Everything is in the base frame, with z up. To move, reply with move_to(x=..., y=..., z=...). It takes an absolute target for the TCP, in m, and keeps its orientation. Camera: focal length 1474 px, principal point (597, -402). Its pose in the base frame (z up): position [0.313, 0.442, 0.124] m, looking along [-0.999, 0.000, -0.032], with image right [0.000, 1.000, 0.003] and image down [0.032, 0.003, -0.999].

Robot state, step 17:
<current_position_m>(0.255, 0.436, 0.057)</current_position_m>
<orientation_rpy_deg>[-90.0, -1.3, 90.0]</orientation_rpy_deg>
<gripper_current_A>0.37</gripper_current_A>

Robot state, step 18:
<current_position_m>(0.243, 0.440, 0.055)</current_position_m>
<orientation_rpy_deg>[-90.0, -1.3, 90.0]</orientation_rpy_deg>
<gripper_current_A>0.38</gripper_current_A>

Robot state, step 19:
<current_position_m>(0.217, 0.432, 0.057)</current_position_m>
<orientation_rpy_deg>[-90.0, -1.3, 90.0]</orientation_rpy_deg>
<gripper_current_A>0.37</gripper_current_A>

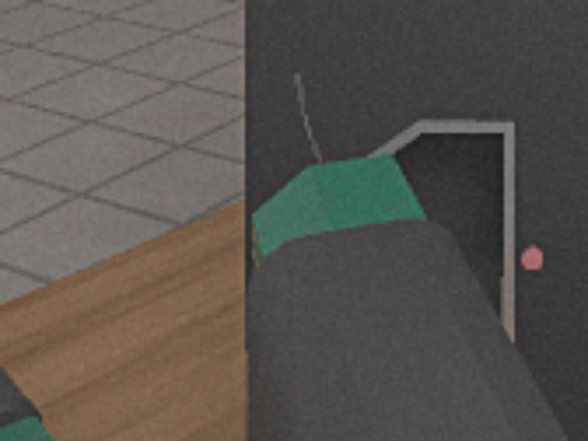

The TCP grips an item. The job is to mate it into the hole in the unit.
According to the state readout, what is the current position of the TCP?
(0.217, 0.432, 0.057)
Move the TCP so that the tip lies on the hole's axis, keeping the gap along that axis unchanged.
move_to(x=0.217, y=0.441, z=0.057)
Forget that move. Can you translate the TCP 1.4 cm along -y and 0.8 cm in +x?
move_to(x=0.225, y=0.418, z=0.057)
